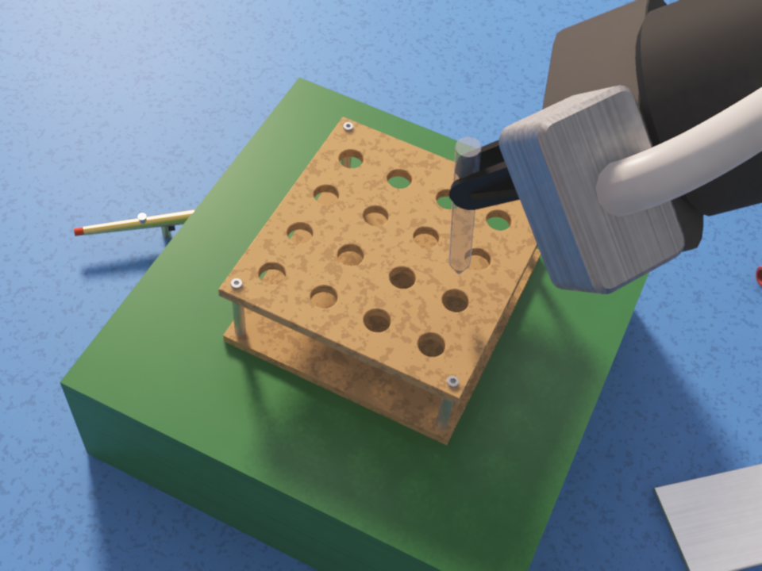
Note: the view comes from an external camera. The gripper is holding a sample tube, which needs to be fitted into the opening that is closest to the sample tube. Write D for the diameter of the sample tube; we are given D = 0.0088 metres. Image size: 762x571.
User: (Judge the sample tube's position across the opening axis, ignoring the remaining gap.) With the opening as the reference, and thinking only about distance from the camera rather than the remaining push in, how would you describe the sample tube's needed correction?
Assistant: Closer to the camera
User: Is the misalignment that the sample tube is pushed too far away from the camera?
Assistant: Yes
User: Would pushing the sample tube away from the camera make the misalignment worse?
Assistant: Yes
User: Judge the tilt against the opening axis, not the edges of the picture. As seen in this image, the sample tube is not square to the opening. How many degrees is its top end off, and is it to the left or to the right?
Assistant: 5 degrees, to the left
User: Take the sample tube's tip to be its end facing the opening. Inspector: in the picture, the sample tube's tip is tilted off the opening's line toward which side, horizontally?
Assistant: Right
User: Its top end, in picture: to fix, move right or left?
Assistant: right
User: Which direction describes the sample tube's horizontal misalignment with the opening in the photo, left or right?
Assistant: Left
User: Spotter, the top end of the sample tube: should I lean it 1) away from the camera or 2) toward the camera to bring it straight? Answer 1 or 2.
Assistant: 1
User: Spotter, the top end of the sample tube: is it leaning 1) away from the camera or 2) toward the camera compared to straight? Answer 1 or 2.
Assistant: 2
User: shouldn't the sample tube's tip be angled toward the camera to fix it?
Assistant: yes
